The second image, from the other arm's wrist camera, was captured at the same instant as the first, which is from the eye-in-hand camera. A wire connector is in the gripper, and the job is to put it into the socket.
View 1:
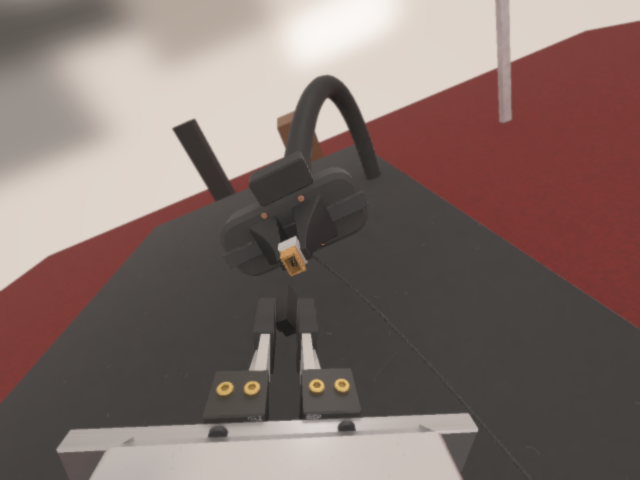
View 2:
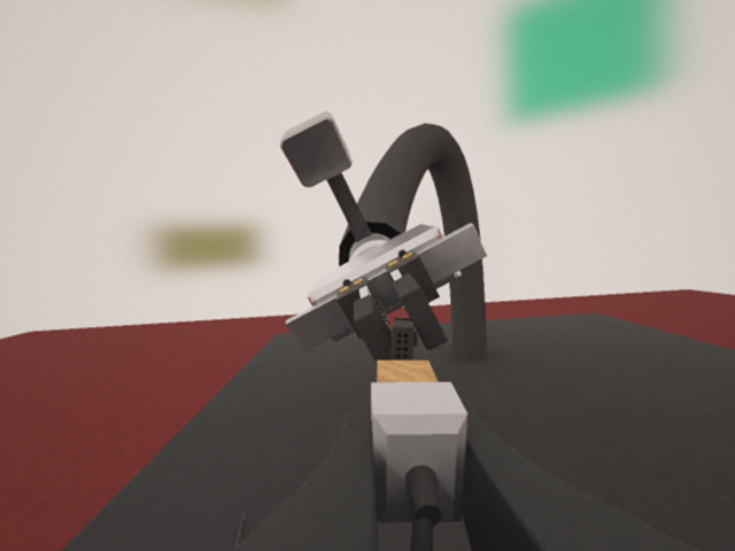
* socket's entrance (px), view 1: (292, 264)

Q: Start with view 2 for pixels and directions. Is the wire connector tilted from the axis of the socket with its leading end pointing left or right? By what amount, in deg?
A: left, 4 degrees

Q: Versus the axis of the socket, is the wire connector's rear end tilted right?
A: yes
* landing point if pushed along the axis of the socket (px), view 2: (417, 395)
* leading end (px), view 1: (287, 291)

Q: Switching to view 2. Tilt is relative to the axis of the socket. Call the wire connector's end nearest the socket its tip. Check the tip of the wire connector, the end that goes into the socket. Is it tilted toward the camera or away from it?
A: Toward the camera

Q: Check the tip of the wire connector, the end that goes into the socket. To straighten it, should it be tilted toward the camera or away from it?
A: Away from it

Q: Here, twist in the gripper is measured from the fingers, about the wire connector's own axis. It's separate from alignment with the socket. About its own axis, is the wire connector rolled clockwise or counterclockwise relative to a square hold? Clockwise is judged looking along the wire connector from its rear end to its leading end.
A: counterclockwise

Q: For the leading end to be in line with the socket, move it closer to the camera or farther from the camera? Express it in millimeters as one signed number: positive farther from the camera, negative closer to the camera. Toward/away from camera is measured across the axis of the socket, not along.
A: -1.3

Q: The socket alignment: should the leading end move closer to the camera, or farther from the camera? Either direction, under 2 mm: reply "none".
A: none
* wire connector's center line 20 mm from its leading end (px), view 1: (286, 320)
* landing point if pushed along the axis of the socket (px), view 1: (288, 267)
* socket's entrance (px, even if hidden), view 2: (402, 393)
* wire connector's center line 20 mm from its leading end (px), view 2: (403, 336)
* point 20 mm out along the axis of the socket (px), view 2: (393, 354)
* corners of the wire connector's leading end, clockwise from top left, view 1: (277, 286), (288, 282), (297, 295), (287, 298)
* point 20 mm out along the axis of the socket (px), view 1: (292, 280)
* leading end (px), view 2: (402, 345)
